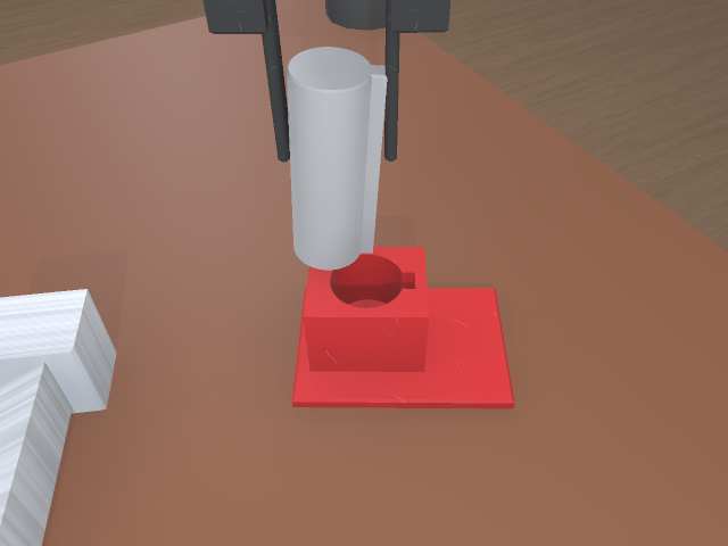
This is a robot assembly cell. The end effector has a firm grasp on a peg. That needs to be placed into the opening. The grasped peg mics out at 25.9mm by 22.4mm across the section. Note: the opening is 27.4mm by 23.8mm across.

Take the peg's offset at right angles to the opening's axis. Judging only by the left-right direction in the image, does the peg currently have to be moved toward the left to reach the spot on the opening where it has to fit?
No

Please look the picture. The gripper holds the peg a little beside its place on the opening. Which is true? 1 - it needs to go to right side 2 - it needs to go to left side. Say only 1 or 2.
1

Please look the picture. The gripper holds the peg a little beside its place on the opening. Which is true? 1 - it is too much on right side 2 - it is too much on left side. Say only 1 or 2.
2

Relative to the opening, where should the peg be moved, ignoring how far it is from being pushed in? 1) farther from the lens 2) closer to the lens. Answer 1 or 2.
2

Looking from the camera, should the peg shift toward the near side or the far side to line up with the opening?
Near side

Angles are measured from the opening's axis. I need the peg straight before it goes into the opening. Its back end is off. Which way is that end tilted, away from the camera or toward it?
Toward the camera.

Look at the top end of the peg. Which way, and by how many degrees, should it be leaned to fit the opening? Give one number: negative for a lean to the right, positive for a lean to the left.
+4°

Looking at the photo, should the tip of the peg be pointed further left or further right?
It should be pointed further right.

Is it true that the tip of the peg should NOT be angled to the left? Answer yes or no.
yes
